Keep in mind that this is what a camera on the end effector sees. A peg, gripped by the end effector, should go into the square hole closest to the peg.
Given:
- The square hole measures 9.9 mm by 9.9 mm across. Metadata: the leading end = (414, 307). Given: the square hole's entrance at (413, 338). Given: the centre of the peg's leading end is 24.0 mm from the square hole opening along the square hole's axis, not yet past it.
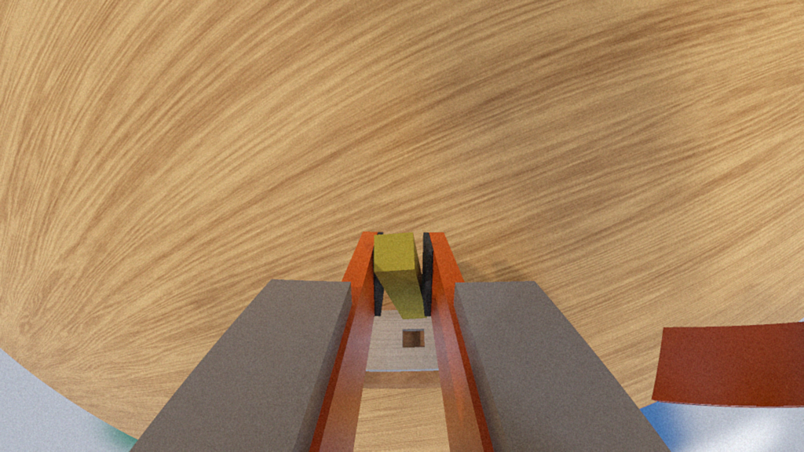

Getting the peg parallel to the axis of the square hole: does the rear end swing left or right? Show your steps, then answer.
Leading end at (414, 307)
50 mm back along its center line: (398, 263)
If it were straight, that would be at (412, 206)
The difference has a component of 14.7 px left
At about 3.58 px/mm, that's 14.7 / 3.58 = 4.1 mm
Its rear end leans asin(4.1 / 50) = 5° that way, so its leading end points right
Answer: right

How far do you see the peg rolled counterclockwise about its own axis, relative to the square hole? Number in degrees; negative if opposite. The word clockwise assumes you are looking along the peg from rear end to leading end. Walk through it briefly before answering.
Across its leading end, its midline runs from (402, 307) to (426, 306)
Matched to the square hole, that would run from (402, 307) to (426, 306)
So it's rolled about 0°
Answer: 0

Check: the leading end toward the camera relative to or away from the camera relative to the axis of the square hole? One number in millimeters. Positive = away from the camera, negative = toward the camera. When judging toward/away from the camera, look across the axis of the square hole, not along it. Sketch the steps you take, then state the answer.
Leading end at (414, 307), square hole at (413, 338)
Gap along the axis ≈ 24.0 mm
Pushed straight in, it lands at (415, 338)
Its miss has a component of 0.1 px toward the camera
Scale that way ≈ 1.87 px/mm
Offset = 0.1 / 1.87 = 0.1 mm
Answer: -0.1

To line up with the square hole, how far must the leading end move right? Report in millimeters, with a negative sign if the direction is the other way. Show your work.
Leading end at (414, 307), square hole at (413, 338)
Gap along the axis ≈ 24.0 mm
Pushed straight in, it lands at (415, 338)
Its miss has a component of 1.6 px right
Scale that way ≈ 2.22 px/mm
Offset = 1.6 / 2.22 = 0.7 mm
Answer: -0.7

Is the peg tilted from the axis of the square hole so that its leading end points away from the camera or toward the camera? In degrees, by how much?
away, 23°

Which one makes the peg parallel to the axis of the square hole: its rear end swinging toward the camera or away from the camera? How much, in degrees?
away, 23°

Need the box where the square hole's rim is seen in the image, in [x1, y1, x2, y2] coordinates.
[402, 328, 424, 347]

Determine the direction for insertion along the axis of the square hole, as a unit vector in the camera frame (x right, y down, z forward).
[0.04, 0.76, 0.65]

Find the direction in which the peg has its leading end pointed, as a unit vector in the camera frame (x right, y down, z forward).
[0.12, 0.44, 0.89]

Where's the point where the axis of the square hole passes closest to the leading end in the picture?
(412, 306)
